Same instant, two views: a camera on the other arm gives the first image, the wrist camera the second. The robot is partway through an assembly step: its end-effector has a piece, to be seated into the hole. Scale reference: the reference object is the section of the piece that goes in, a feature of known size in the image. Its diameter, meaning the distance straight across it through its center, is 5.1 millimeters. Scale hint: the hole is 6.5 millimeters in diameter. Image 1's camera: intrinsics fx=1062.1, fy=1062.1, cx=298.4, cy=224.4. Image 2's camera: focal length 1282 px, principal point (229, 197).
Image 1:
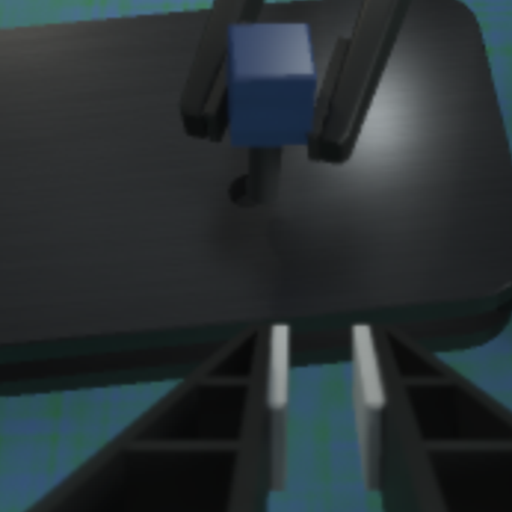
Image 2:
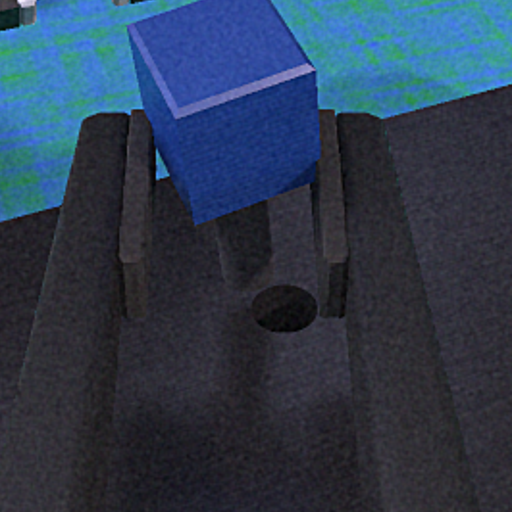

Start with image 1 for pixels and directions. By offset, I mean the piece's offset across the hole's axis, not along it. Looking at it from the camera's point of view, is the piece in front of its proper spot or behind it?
front
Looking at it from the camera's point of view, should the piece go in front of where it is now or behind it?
behind
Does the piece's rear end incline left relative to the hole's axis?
no
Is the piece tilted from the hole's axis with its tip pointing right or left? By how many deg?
7° left
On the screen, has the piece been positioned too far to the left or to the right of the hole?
It has been positioned too far to the right.
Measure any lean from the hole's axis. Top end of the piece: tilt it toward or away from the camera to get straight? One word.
toward
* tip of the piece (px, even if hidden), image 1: (262, 194)
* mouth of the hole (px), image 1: (248, 191)
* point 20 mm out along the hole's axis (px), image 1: (237, 117)
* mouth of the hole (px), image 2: (284, 308)
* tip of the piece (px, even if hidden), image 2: (249, 273)
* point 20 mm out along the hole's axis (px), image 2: (283, 147)
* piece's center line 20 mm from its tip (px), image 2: (230, 133)
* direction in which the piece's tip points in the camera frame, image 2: [0.09, 0.63, 0.77]
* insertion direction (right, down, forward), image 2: [0.03, 0.75, 0.66]
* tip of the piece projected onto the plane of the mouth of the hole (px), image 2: (249, 295)
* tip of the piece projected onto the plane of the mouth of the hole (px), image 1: (264, 204)
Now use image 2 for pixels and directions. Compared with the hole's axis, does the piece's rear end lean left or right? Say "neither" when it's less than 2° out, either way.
left
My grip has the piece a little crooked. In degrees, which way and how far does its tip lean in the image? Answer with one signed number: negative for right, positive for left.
-3°
